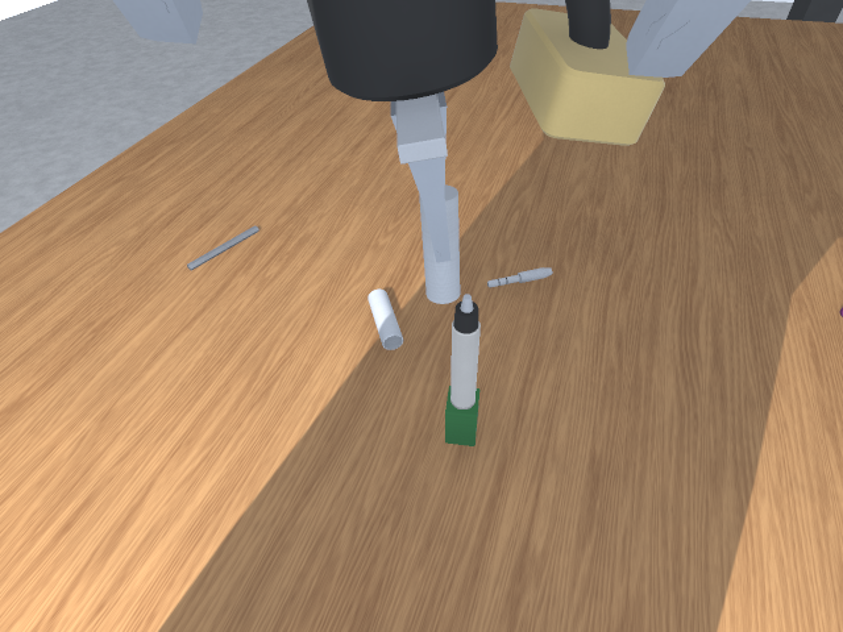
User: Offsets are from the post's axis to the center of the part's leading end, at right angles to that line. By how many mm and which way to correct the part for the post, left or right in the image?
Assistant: 12 mm right

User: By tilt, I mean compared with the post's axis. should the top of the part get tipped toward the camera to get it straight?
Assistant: yes

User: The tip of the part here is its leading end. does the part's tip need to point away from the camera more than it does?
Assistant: yes

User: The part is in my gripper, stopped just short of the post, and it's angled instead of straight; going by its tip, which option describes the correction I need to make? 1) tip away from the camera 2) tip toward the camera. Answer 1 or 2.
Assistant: 1

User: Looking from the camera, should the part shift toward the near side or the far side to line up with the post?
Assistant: Far side
